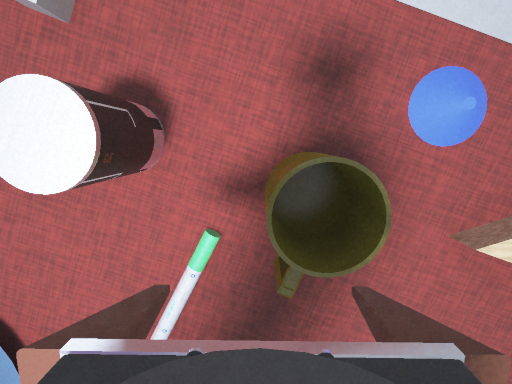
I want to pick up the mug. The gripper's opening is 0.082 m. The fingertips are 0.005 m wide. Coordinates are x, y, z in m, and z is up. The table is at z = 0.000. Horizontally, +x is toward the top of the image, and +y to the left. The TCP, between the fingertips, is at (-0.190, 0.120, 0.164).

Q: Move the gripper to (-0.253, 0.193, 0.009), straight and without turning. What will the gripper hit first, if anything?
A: Nothing

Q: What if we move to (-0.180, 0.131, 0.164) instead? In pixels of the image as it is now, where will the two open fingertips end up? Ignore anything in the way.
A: (144, 266) and (328, 268)

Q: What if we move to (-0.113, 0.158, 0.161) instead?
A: (73, 115) and (268, 115)
